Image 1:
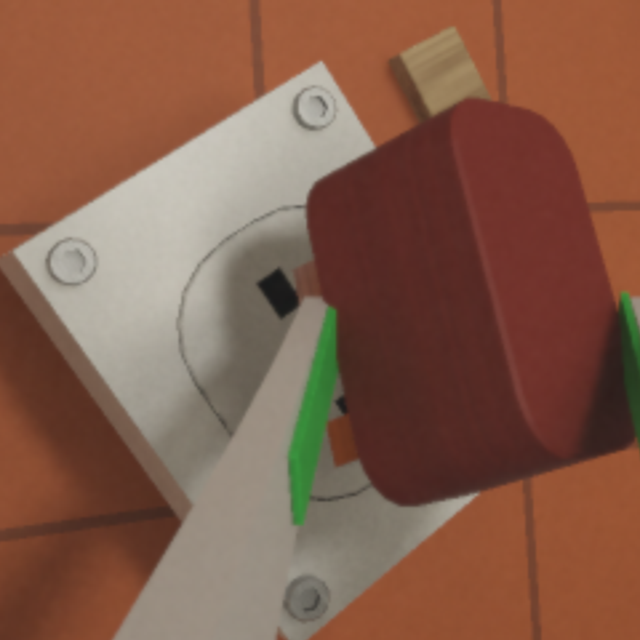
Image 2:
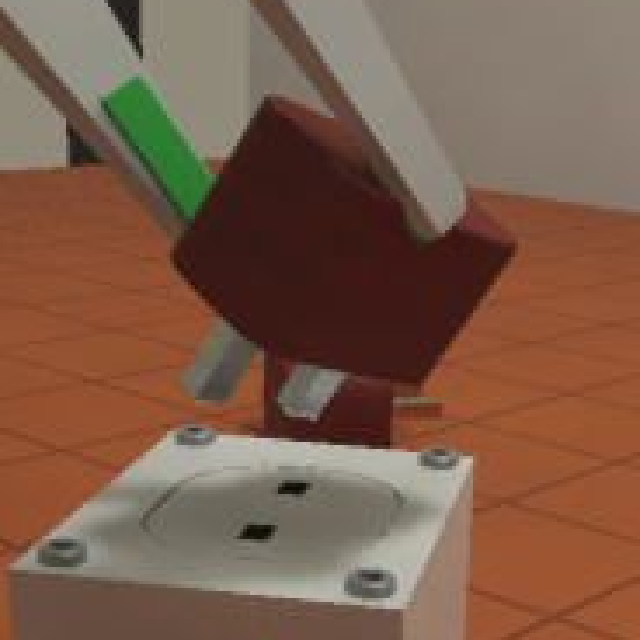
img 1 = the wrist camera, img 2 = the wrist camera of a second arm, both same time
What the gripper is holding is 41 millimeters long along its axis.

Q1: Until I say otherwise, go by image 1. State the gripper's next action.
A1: Swing the held part's back end 22° down in the image and 24° toward the camera, pivoting on its leading end. Twist it 30° counterclockwise, as seen from its back end. Move the held part 2 mm up in the image and 5 mm away from the camera. Then push it straight in.
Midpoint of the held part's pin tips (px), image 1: [321, 367]
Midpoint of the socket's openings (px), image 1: [319, 352]
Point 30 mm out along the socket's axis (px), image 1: [391, 360]
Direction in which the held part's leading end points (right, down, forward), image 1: [-0.75, 0.34, 0.57]
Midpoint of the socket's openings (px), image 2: [276, 509]
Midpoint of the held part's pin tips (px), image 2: [249, 403]
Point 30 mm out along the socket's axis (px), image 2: [278, 313]
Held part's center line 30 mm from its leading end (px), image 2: [357, 239]
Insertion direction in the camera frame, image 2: [-0.06, 0.93, 0.36]
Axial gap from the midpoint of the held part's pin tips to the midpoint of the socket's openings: 16 mm
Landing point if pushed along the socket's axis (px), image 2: [248, 503]
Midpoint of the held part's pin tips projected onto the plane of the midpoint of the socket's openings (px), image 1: [288, 362]
